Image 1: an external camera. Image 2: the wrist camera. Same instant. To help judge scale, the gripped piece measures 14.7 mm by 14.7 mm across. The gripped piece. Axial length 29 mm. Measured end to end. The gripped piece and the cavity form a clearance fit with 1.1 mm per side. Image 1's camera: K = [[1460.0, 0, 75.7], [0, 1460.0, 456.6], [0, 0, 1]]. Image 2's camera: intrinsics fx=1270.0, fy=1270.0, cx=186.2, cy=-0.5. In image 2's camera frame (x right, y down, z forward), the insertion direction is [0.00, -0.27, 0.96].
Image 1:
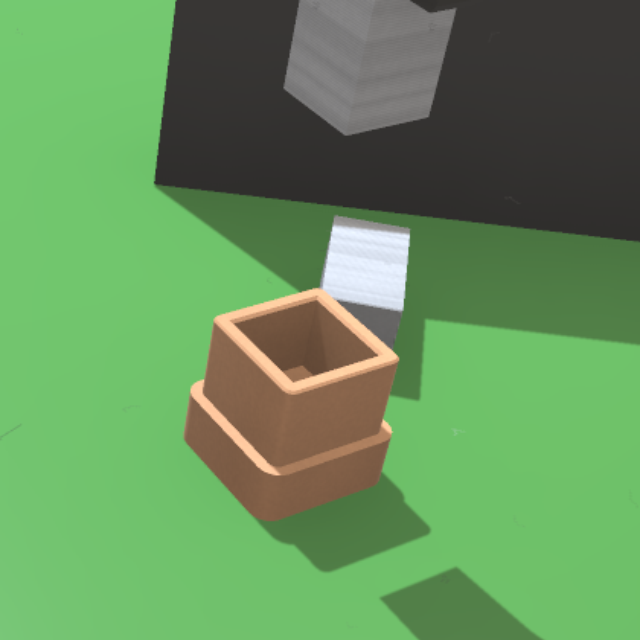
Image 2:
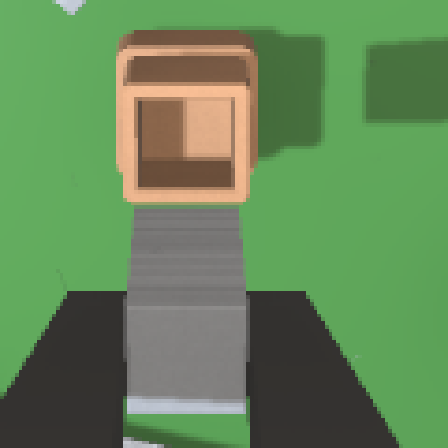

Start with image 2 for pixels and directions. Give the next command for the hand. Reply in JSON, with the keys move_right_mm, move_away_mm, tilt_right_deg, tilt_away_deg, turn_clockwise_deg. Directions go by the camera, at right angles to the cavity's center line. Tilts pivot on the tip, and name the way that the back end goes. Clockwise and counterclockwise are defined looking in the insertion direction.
{"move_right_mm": 0.0, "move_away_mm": -0.1, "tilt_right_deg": 0, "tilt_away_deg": 0, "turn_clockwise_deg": 0}
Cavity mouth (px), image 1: (306,337)
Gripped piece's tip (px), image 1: (355,104)
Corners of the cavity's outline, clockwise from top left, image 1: (233,321), (317,297), (379,353), (293,379)
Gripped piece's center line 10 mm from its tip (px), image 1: (369,37)
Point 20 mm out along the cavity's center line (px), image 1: (328,230)
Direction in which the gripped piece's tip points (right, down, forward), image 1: [-0.07, 0.75, 0.65]
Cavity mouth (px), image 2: (186,144)
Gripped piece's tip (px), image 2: (186,253)
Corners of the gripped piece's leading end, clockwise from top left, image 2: (134,205), (238,205), (237,299), (135,299)
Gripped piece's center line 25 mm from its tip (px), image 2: (186,344)
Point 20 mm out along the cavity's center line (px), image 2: (186,192)
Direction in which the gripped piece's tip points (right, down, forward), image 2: [0.00, -0.26, 0.97]
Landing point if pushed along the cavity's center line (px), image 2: (186,145)
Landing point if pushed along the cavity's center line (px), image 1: (305,337)
